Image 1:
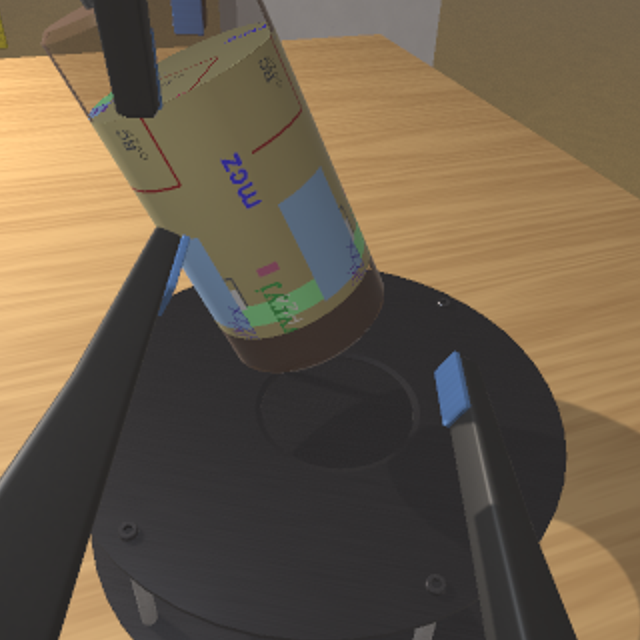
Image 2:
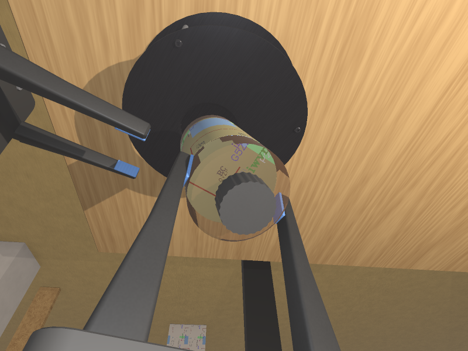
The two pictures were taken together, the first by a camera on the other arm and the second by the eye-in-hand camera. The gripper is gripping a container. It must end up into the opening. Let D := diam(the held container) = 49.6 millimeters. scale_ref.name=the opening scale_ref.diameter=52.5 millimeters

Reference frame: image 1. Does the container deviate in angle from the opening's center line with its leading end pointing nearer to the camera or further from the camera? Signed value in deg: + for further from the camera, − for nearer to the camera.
0
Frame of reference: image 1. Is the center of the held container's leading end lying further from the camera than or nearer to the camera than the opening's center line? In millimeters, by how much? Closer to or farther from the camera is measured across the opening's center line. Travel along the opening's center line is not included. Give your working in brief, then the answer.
Image 1: leading end at [310, 318], opening at [337, 405]
Image 2: leading end at [211, 145], opening at [208, 130]
Let g be the gap along the axis, d the offset away from image 1's camera, and s the offset to the right in image 1
s ≈ -10.1 mm
In image 1 it looks 25.9 mm out along the axis: 0.7 g + 0.72 d + 0.02 s = 25.9
In image 2 it looks 3.2 mm across the axis (right is positive): 0.93 d - 0.36 s = 3.2
Solving: g = 37.8 mm, d = -0.5 mm
Answer: 0.5 mm nearer
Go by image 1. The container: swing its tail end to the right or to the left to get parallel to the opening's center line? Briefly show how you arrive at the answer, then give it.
Leading end at [310, 318]
50 mm back along its center line: [238, 180]
If it were straight, that would be at [314, 168]
The difference has a component of 76.5 px to the left
At about 3.77 px/mm, that's 76.5 / 3.77 = 20.3 mm
Its tail end leans asin(20.3 / 50) = 24° that way, so its leading end points to the right
Answer: Right
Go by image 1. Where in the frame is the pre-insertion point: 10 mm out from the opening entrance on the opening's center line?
[338, 384]
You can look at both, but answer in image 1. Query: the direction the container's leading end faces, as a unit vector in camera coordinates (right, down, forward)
[0.38, 0.75, 0.54]
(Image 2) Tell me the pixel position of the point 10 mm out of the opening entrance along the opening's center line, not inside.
[208, 136]
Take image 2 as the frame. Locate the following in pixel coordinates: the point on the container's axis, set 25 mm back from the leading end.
[216, 153]
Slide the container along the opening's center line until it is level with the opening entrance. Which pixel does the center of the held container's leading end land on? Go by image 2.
[213, 122]
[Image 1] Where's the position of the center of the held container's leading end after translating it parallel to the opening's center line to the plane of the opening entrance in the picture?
[308, 405]
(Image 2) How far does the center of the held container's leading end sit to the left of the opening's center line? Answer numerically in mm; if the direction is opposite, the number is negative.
-3.3
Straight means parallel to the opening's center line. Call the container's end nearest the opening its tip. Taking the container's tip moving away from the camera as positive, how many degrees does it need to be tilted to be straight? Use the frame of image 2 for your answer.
-22°
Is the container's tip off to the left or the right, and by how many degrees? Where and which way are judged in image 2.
The left, 9°
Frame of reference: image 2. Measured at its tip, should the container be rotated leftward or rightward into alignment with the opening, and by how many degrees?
Rightward, 9°
